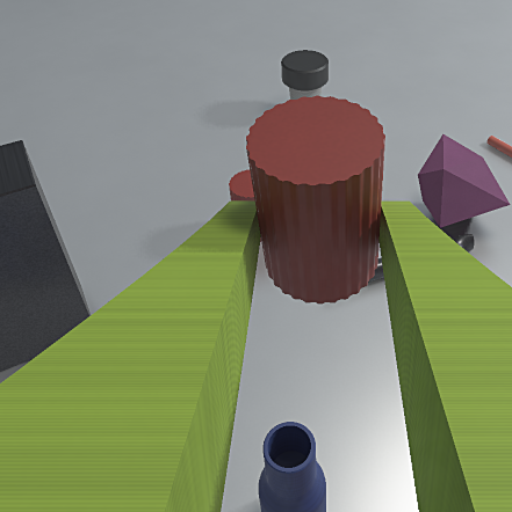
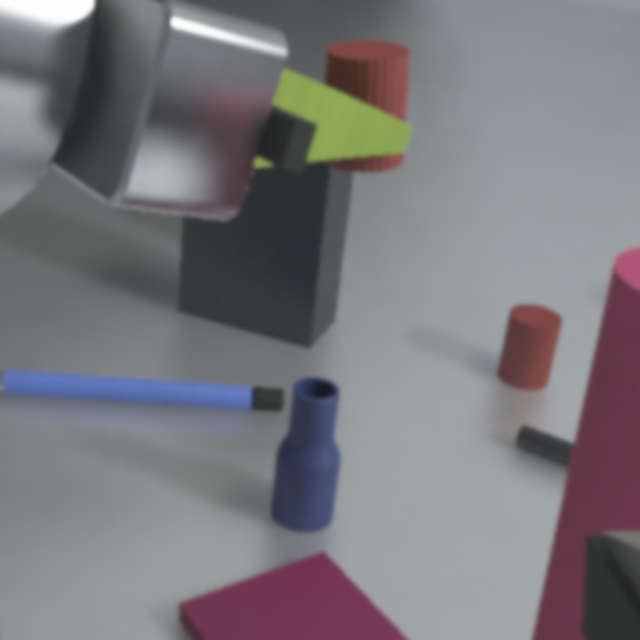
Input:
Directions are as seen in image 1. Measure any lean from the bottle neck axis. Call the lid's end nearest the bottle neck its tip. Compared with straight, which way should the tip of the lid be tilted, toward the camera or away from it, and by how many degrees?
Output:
Toward the camera, 5°

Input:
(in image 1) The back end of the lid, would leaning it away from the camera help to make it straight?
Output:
Yes

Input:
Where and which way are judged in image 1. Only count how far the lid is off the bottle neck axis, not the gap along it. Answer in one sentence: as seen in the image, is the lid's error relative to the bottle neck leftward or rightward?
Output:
Its error is rightward.

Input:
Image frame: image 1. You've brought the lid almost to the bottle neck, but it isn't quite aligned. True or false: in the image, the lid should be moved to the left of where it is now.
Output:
True

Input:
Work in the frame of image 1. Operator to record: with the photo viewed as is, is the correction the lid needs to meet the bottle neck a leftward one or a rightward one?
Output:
Leftward

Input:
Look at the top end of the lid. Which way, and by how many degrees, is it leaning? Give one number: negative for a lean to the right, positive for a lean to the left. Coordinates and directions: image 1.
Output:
+2°

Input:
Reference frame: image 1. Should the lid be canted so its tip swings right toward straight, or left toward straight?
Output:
Left

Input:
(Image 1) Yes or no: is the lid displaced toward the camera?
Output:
Yes

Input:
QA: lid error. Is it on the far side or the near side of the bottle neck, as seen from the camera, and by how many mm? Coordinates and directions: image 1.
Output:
Near side, 1.2 mm
